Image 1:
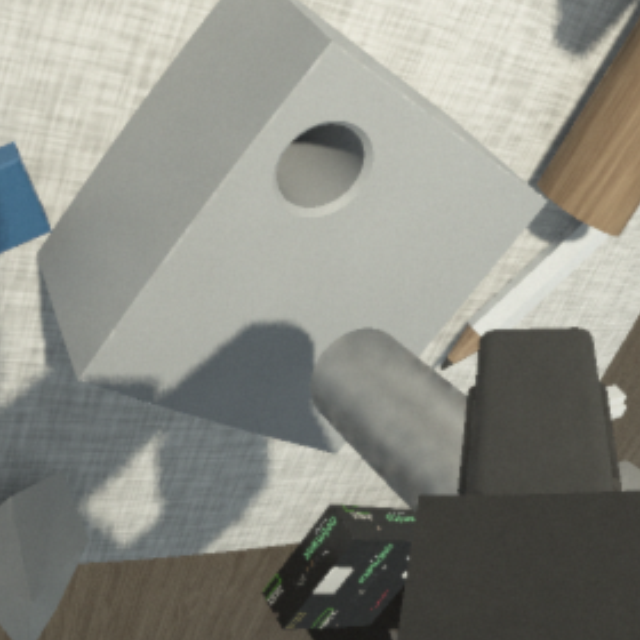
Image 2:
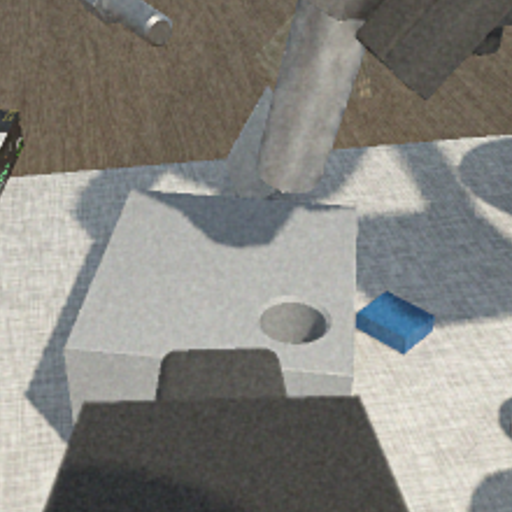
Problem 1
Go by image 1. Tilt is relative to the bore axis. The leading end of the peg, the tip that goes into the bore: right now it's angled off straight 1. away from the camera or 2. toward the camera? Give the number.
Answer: 1
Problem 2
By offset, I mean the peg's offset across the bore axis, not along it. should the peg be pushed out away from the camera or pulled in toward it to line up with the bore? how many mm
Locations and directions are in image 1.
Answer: pulled in toward the camera, 10.8 mm
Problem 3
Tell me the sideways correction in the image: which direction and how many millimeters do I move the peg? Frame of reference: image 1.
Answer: Right, 16.3 mm
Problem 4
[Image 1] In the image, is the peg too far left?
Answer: Yes
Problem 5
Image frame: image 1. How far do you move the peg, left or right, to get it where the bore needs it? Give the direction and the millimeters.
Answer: 16.3 mm right
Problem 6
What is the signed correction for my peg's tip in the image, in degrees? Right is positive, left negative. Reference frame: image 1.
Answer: 8°
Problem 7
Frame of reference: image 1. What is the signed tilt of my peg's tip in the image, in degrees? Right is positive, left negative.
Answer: -8°
